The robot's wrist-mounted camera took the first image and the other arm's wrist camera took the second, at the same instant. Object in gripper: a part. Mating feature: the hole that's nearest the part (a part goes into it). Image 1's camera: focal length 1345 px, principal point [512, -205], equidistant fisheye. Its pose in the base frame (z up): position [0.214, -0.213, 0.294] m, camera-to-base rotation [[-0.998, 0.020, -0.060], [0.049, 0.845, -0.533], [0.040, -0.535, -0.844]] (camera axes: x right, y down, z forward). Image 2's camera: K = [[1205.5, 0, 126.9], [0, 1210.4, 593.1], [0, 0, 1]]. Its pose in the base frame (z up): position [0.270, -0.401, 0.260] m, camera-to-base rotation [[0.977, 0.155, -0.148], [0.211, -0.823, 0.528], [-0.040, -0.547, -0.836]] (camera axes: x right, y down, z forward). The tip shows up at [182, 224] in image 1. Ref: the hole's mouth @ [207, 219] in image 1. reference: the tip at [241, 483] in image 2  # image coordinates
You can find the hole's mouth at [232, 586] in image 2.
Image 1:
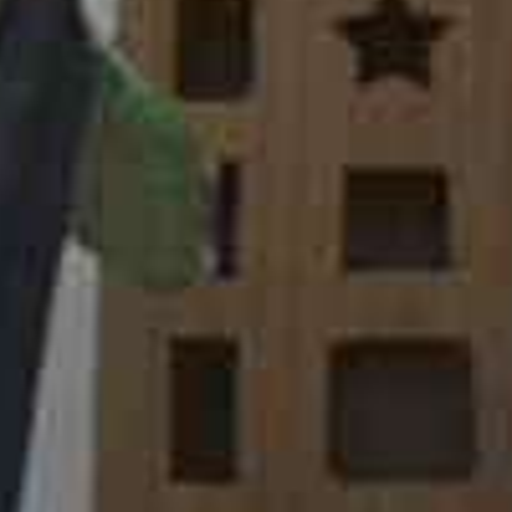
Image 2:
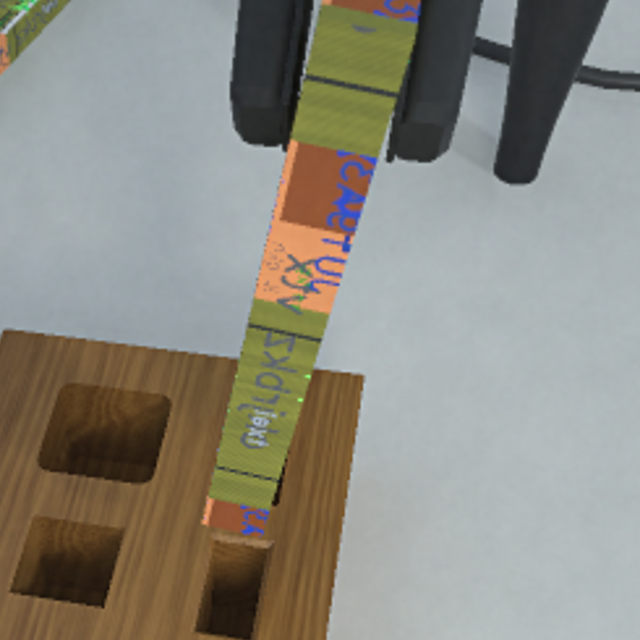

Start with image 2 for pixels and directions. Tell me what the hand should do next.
Tilt the part's tail end 7° to the left, pivoting on its tip. Move the part 0.5 mm to the left and 6.8 mm nearer to the camera. Then push it straight in.
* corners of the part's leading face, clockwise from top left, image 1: [153, 160], [217, 158], [213, 290], [147, 290]
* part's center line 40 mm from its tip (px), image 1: [91, 147]
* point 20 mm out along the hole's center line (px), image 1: [186, 189]
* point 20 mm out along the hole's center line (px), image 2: [235, 525]
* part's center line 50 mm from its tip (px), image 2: [295, 279]
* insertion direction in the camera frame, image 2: [0.04, 0.55, 0.84]
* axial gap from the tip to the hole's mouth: 23.6 mm
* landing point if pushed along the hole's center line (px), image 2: [236, 557]
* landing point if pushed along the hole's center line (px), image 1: [207, 257]
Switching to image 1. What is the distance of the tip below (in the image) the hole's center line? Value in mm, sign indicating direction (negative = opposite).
6.8
